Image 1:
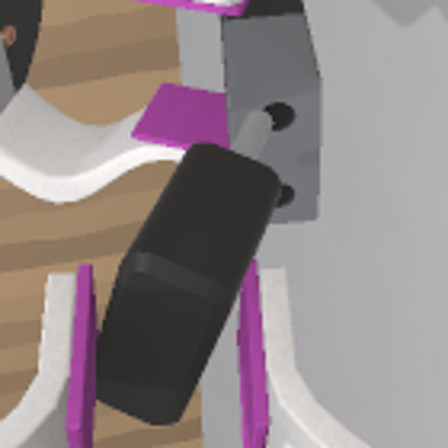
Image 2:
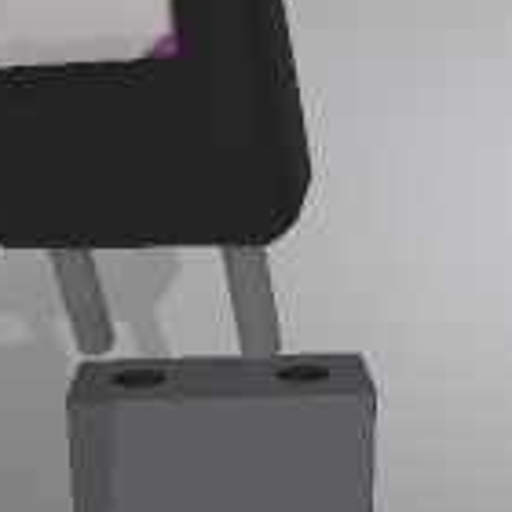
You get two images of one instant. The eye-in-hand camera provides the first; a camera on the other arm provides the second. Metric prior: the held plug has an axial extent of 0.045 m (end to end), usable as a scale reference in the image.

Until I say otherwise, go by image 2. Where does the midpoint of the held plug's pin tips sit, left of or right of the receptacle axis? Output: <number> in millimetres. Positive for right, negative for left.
-4.7

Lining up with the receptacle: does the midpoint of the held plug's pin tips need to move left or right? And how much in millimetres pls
Right, 4.7 mm

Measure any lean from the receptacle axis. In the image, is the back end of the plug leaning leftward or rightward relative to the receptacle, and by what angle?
Leftward, 8°

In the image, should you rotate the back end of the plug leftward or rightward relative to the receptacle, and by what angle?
Rightward, 8°

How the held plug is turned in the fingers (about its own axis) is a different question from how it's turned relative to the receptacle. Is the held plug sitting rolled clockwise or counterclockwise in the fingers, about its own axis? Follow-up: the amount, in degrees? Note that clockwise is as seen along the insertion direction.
Clockwise, 14°

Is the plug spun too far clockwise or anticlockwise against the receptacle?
clockwise

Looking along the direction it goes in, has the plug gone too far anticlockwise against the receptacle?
No

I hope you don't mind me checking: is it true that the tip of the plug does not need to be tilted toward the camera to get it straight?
No

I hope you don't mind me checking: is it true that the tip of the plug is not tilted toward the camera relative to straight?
Yes

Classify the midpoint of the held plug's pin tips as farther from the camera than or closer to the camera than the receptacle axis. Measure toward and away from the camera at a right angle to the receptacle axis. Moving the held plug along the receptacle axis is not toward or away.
Closer
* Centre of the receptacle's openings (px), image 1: (277, 158)
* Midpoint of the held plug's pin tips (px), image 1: (245, 162)
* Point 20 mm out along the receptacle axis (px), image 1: (289, 244)
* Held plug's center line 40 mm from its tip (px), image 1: (161, 329)
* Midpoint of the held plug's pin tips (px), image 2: (177, 349)
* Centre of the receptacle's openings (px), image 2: (220, 376)
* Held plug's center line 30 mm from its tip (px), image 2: (117, 101)
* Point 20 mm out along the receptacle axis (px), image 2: (214, 203)
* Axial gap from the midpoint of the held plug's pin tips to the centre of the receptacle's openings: 5.2 mm
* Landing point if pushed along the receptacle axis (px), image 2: (179, 394)
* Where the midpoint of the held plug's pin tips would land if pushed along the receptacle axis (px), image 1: (243, 141)

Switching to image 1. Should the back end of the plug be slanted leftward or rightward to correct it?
It should be slanted rightward.

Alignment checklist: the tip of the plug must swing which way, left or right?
left

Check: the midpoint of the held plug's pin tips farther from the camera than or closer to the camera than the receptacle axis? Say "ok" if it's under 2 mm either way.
Closer
